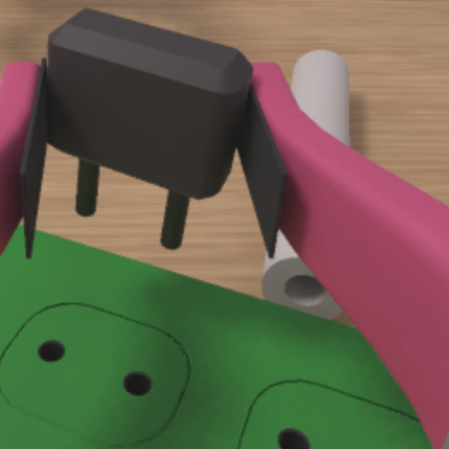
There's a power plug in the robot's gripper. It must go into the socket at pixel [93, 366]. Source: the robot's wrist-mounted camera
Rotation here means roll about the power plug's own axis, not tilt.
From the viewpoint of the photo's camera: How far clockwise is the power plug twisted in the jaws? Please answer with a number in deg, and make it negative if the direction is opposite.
25

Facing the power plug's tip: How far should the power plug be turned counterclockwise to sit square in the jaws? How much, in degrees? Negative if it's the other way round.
-25

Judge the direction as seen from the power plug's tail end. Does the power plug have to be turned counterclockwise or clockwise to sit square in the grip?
counterclockwise
